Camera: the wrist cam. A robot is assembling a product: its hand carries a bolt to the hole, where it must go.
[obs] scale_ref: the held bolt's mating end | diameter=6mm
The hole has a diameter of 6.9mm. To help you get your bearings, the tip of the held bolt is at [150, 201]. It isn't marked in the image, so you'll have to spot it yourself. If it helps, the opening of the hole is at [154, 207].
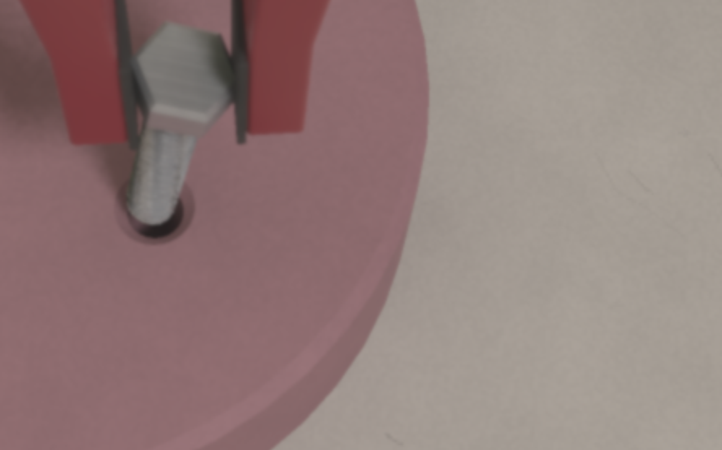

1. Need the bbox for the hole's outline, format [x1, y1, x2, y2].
[125, 180, 183, 233]
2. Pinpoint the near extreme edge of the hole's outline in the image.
[159, 233]
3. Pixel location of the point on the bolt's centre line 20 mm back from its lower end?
[169, 132]
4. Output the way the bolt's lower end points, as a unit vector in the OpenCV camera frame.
[-0.18, 0.17, 0.97]
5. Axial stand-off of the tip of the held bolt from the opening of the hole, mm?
2 mm
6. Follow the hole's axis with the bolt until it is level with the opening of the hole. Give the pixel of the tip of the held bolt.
[151, 206]
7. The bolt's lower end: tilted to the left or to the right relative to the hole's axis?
Left
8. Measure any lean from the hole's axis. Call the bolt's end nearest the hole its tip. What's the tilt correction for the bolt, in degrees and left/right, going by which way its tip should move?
10° right
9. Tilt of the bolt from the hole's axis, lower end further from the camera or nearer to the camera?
Further
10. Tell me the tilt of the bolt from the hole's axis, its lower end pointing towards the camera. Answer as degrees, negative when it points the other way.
-5
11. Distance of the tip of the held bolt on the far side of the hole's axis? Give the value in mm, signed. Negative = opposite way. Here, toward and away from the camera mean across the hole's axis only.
0
